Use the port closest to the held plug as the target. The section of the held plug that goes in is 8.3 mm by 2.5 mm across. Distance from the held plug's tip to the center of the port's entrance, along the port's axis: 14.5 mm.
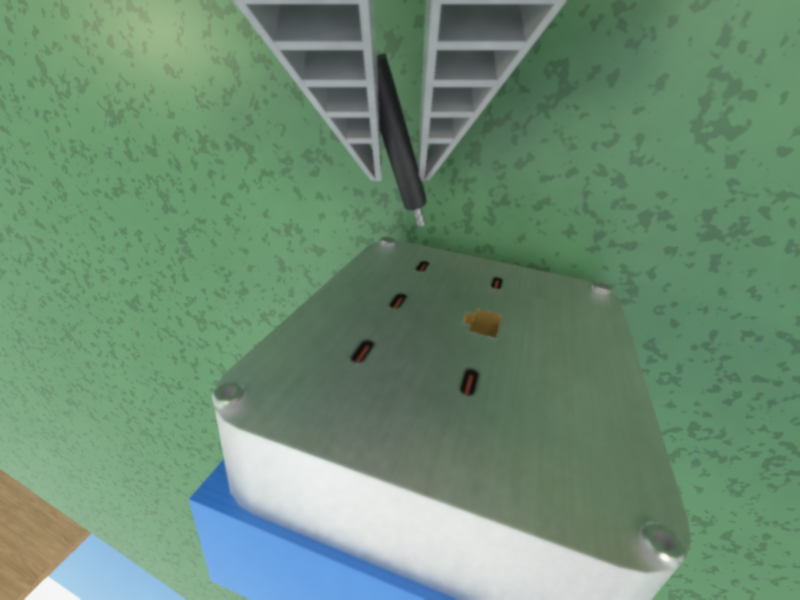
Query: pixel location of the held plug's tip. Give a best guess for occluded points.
(421, 220)
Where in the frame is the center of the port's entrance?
(422, 266)
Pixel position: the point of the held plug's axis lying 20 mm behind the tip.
(403, 162)
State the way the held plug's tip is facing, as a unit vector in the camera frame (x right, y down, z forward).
[0.29, 0.75, 0.60]
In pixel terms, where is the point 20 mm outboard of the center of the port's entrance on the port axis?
(430, 208)
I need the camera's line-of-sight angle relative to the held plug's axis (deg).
63°
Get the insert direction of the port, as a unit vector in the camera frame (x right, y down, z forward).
[-0.09, 0.86, 0.50]
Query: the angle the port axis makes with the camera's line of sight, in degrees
65°
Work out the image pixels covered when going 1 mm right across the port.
3.0
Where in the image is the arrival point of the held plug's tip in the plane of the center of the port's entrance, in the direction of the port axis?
(416, 260)
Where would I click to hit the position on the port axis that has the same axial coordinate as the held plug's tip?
(428, 225)
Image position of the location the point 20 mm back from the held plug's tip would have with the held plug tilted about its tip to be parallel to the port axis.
(429, 157)
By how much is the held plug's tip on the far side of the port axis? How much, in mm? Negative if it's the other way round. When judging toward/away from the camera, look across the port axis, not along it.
4
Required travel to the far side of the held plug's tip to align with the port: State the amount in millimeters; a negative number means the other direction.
-4
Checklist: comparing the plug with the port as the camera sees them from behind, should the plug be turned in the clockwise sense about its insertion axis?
Yes
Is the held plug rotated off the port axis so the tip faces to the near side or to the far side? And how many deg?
far side, 11°
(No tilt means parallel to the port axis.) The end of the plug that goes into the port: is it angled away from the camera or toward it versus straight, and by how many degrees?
Away from the camera, 11°
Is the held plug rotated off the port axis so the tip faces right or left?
right
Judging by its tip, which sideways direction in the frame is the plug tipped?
Right
